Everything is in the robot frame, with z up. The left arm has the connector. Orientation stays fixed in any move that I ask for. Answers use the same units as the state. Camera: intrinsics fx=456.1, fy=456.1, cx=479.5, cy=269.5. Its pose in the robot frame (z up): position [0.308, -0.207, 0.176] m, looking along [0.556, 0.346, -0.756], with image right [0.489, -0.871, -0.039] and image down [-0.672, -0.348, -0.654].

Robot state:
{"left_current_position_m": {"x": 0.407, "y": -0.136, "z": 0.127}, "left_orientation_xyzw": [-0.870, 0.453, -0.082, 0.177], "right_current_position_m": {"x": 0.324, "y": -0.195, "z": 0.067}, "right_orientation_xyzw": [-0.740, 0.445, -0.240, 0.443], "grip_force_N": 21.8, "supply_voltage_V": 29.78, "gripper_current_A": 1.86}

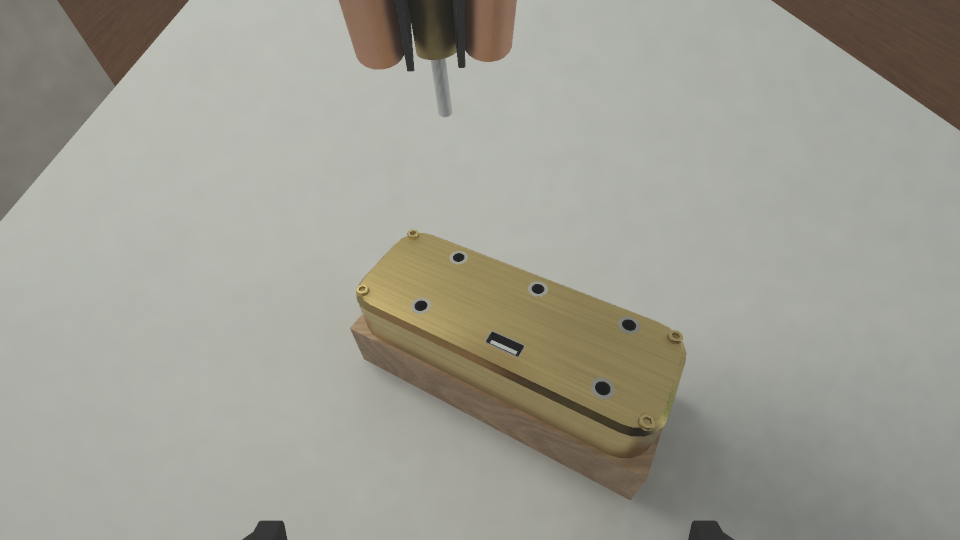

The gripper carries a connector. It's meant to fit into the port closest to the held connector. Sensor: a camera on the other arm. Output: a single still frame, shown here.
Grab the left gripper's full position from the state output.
{"x": 0.407, "y": -0.136, "z": 0.127}
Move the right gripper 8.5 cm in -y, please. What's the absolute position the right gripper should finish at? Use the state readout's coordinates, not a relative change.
{"x": 0.324, "y": -0.280, "z": 0.067}
